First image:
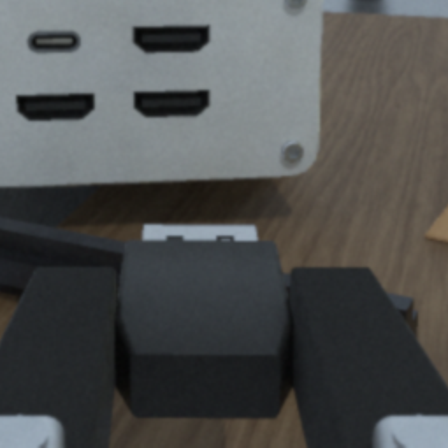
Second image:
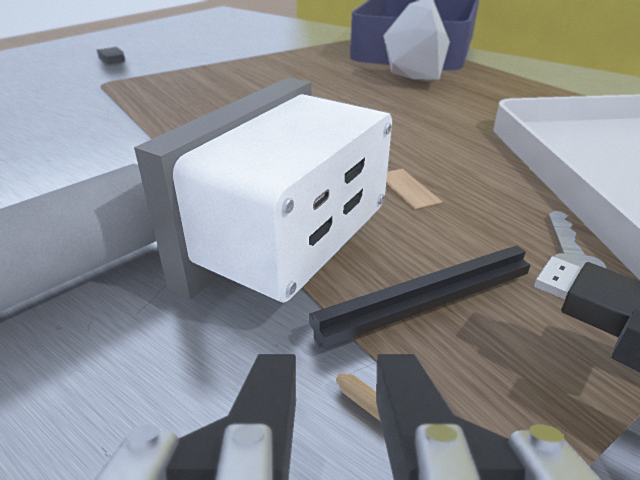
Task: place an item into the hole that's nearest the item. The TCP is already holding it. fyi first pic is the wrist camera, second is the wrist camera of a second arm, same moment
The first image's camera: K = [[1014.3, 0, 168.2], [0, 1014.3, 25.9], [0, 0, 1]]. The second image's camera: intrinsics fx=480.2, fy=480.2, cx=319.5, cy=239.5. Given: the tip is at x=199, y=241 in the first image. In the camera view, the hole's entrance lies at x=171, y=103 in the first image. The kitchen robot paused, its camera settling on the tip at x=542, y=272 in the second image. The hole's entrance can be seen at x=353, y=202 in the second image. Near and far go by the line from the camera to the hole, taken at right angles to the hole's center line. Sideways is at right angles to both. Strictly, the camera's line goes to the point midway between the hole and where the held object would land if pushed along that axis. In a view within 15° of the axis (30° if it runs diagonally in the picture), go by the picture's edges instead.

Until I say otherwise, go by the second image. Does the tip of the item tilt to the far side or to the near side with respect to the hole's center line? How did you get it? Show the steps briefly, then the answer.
If it were straight, the item would be seen about 89° from end-on
It's seen about 84° from end-on
Its back end leans 89 - 84 = 5° to the near side, so its tip points to the far side
Answer: Far side

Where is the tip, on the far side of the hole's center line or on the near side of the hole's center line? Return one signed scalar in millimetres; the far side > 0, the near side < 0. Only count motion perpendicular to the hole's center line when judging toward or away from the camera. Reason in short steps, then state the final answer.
The second image: tip at x=542, y=272, hole at x=353, y=202
The first image: tip at x=199, y=241, hole at x=171, y=103
Let g be the gap along the axis, d the offset away from the second image's camera, and s the offset downward in the second image
s ≈ 2.9 mm
In the second image it looks 60.2 mm out along the axis: 0.92 g + 0.39 d = 60.2
In the first image it looks 17.3 mm out along the axis: 0.27 g + 0.82 d + 0.5 s = 17.3
Solving: g = 66.5 mm, d = -2.6 mm
Answer: -2.6

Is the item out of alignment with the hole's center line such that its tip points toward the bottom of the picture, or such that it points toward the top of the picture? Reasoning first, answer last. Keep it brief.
Tip at x=542, y=272
20 mm back along its center line: x=614, y=302
If it were straight, that would be at x=616, y=297
The difference has a component of 5.6 px toward the bottom of the picture
At about 3.58 px/mm, that's 5.6 / 3.58 = 1.6 mm
Its back end leans asin(1.6 / 20) = 5° that way, so its tip points toward the top of the picture
Answer: Up

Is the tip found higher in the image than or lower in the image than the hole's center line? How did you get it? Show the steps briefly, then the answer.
Tip at x=542, y=272, hole at x=353, y=202
Gap along the axis ≈ 66.7 mm
Pushed straight in, it lands at x=347, y=209
Its miss has a component of 8.2 px toward the bottom of the picture
Scale that way ≈ 2.78 px/mm
Offset = 8.2 / 2.78 = 2.9 mm
Answer: Lower
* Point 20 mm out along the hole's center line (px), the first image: x=185, y=133
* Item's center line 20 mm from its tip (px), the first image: x=202, y=314
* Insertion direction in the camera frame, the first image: [-0.11, -0.18, 0.98]
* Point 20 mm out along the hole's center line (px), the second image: x=403, y=218
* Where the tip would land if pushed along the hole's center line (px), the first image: x=150, y=108
